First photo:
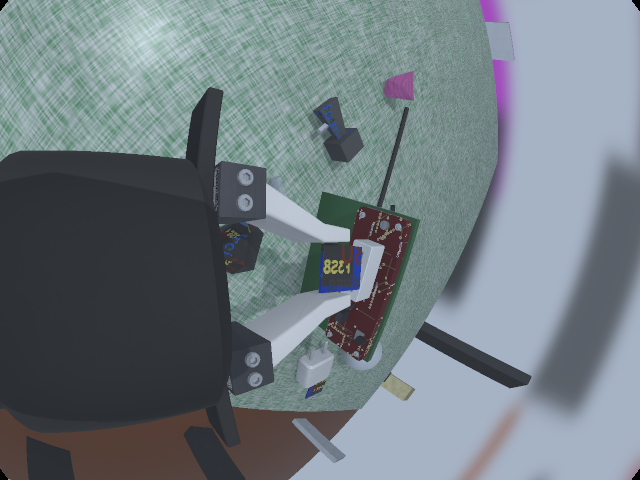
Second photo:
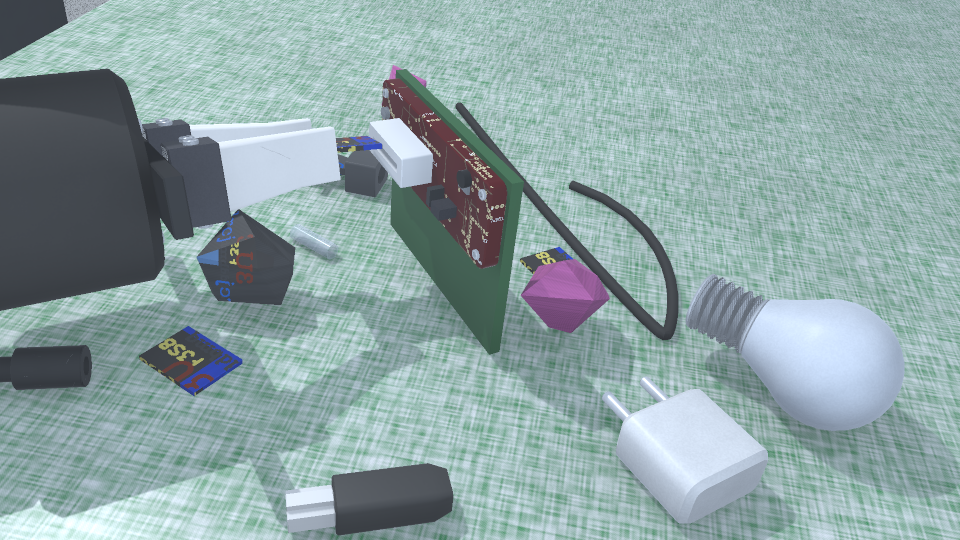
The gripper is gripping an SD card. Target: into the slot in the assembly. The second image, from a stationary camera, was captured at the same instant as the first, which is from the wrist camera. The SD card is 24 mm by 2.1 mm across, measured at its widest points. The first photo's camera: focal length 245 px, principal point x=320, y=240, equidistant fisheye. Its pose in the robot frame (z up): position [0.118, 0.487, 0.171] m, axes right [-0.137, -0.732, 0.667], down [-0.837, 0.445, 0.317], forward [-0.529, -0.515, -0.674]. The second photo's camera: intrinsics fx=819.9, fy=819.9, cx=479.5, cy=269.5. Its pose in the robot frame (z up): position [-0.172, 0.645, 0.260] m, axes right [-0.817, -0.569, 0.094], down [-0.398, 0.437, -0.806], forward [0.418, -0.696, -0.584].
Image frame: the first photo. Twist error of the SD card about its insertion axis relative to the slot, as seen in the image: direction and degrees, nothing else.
counterclockwise 19°
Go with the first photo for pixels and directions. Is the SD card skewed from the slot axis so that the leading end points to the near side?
no
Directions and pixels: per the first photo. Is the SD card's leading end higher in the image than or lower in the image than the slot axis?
higher
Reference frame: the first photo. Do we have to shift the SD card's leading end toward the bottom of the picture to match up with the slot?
yes
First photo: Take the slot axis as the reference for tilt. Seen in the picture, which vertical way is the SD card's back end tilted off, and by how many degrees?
Up, 6°
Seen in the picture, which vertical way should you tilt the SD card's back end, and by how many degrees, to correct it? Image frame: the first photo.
Down, 6°
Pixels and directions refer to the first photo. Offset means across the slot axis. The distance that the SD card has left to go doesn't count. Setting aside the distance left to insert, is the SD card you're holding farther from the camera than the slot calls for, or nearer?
Nearer
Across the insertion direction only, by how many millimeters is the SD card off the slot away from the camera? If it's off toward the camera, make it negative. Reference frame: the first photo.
-6 mm
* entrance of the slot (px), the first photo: x=355, y=271
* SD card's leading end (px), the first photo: x=359, y=268
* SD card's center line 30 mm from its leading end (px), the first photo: x=324, y=267
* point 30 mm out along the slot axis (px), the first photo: x=318, y=277
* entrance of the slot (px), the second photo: x=384, y=154
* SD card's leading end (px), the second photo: x=374, y=142
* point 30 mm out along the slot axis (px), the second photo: x=315, y=165
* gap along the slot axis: 3 mm
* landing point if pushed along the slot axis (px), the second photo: x=380, y=141
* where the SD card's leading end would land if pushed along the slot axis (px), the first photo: x=362, y=267
